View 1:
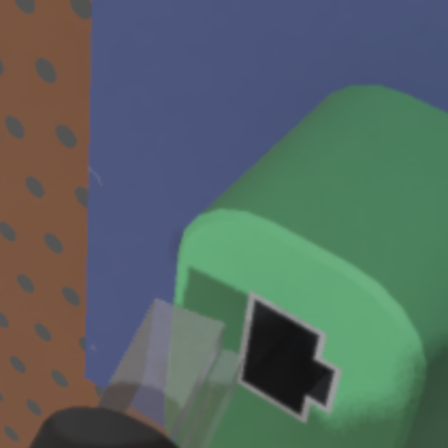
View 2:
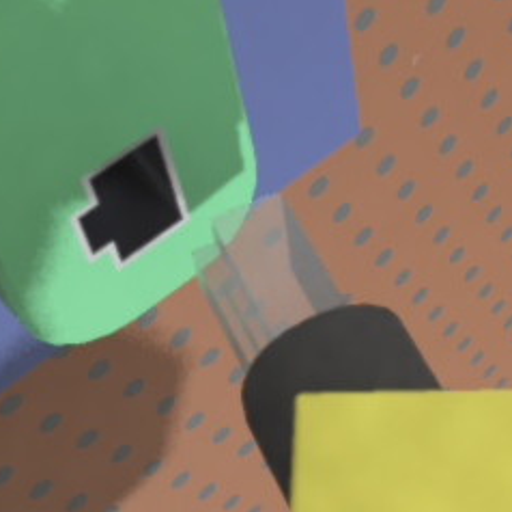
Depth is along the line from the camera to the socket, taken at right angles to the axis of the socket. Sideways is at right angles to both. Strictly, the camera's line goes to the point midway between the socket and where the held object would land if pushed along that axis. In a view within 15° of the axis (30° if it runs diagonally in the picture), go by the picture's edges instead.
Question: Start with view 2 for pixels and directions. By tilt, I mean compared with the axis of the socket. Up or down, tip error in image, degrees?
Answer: Up 15°
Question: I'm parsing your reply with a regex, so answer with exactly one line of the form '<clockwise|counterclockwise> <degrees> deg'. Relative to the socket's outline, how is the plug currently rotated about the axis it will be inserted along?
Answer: clockwise 3 deg
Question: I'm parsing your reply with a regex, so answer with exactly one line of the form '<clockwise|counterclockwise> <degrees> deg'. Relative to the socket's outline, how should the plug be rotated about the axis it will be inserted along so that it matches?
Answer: counterclockwise 3 deg
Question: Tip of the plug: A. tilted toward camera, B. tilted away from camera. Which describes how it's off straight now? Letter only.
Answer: B
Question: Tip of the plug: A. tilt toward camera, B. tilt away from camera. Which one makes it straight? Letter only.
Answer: A
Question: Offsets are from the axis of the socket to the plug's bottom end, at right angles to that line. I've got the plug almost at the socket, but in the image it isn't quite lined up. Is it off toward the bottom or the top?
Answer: top
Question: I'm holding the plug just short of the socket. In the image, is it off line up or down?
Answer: up
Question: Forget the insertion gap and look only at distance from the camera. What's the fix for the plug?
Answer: Move it toward the camera.
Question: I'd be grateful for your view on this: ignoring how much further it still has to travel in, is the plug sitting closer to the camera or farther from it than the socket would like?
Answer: farther
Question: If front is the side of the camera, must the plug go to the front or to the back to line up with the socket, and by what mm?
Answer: To the front, 5.7 mm.
